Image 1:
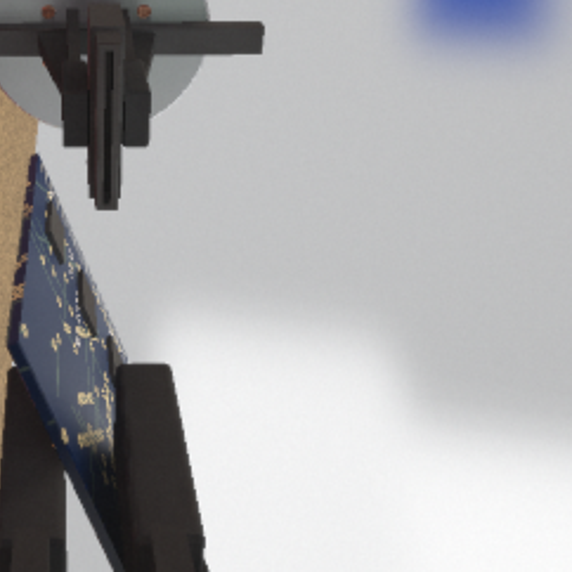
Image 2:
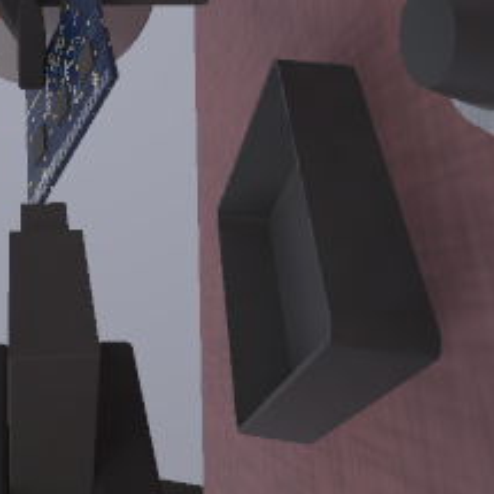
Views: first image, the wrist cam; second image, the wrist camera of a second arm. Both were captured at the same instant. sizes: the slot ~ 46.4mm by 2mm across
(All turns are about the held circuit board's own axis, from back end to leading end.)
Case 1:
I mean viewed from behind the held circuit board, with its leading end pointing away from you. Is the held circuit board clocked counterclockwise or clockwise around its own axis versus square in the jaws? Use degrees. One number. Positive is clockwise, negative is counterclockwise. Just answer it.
-21.4

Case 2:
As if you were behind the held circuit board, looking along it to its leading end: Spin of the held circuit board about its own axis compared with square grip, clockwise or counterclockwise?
counterclockwise
